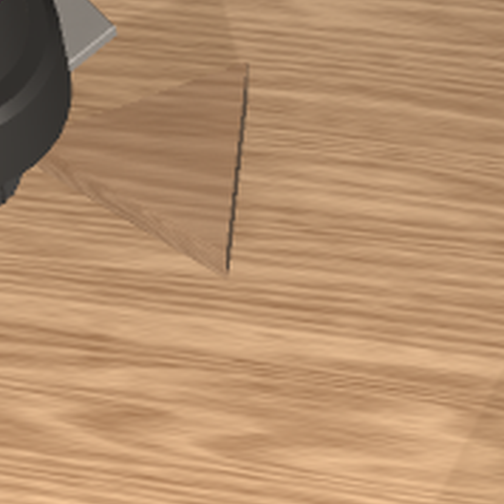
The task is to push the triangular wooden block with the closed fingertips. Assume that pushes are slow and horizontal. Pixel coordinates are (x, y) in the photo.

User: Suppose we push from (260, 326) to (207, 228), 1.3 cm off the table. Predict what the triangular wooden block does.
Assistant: It slides along with almost no turn.
